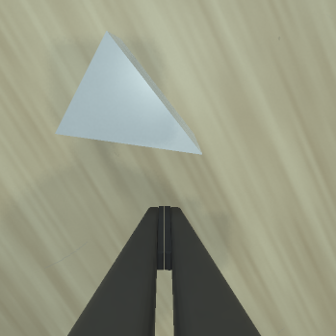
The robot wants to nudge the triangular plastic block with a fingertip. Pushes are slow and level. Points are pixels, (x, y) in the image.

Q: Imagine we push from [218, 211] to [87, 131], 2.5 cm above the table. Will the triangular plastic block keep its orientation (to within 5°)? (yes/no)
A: no
